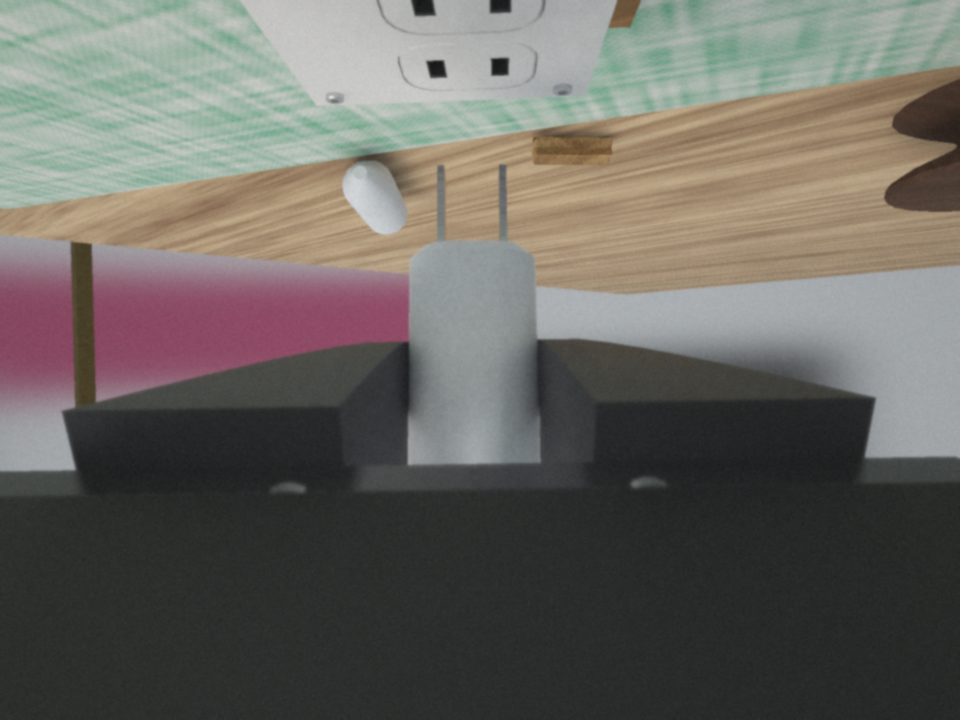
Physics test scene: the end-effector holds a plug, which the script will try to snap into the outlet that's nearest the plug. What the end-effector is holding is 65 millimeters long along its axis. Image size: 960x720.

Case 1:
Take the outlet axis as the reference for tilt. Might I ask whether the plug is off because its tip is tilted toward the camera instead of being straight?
No

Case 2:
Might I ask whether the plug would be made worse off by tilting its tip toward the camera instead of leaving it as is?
No

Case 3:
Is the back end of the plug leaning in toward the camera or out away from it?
toward

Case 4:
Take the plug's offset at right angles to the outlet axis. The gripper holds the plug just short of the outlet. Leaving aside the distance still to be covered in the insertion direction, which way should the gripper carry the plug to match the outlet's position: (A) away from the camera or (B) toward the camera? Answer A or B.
B
